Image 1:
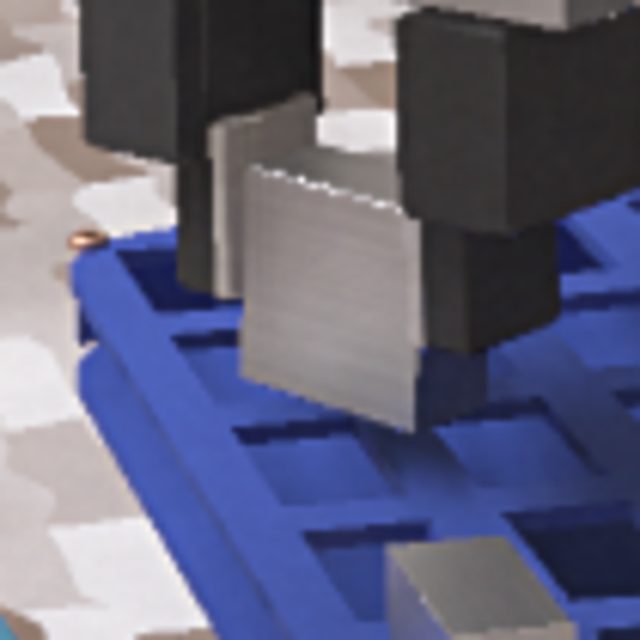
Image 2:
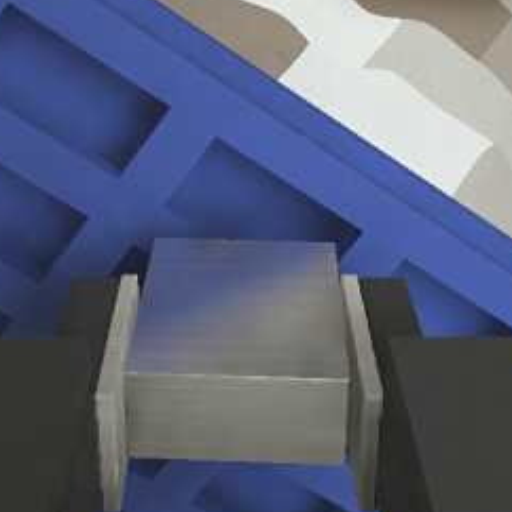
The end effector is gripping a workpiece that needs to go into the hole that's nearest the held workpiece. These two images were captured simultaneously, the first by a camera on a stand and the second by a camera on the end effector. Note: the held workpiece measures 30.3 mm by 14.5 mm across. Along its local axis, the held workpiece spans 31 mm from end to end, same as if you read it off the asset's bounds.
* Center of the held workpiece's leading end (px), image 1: (362, 393)
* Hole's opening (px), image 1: (317, 460)
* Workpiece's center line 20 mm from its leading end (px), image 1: (365, 254)
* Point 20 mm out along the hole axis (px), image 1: (313, 322)
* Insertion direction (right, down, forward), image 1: [0.11, 0.95, 0.30]
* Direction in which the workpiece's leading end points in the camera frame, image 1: [0.07, 0.94, 0.33]
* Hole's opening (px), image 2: (263, 219)
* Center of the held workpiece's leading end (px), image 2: (244, 275)
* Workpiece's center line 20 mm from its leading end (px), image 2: (239, 361)
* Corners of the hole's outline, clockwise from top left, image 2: (216, 136), (364, 231), (308, 297), (162, 206)
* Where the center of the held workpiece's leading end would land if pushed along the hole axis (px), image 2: (244, 245)
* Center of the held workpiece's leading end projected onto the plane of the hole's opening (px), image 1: (364, 455)
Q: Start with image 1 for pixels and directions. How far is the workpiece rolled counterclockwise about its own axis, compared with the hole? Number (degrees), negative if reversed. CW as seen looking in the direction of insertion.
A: 35
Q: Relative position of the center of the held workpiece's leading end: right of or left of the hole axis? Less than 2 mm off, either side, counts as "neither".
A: Right
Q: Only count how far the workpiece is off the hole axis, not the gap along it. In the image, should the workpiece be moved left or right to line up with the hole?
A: Left
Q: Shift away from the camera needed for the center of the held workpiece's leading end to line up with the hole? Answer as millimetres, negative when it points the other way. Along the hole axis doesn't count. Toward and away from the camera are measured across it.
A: -1.6
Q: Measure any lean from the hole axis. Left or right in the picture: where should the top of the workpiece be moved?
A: Left
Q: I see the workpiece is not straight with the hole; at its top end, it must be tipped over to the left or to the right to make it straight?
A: It must be tipped to the left.
